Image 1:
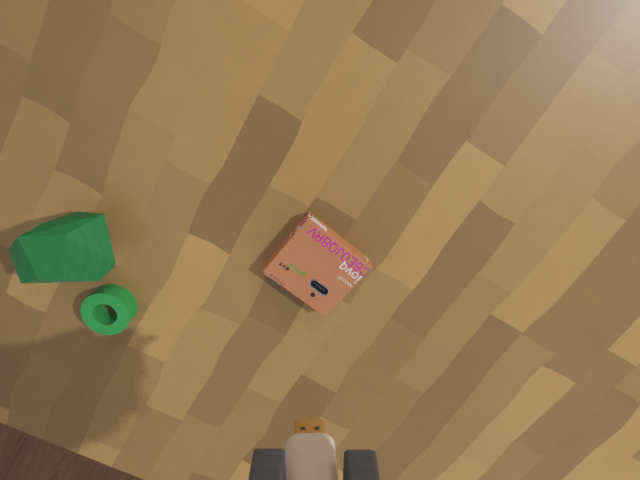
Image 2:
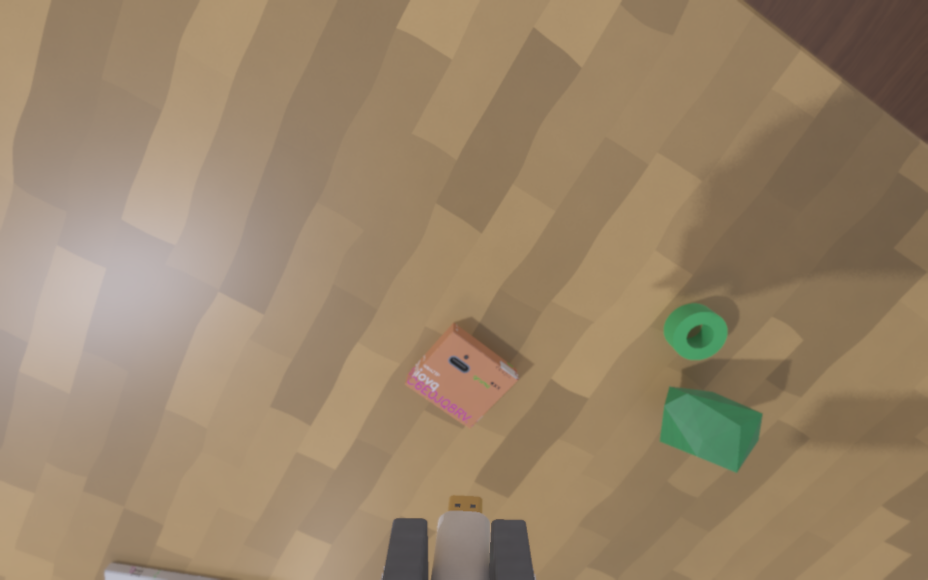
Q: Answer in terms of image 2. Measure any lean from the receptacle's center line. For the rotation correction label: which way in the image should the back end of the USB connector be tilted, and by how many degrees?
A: Right, 3°
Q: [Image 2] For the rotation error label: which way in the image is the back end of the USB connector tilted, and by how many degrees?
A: Left, 3°
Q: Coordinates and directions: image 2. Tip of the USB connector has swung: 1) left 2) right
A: 2
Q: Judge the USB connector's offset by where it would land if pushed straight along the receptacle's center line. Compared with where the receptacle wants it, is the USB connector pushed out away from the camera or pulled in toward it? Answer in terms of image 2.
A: Pulled in
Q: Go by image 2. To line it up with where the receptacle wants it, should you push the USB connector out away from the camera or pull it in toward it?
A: Push out
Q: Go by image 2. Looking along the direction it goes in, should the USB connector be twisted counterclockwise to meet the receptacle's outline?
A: No.
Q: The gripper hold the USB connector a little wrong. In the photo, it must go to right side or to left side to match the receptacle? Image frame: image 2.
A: Left side
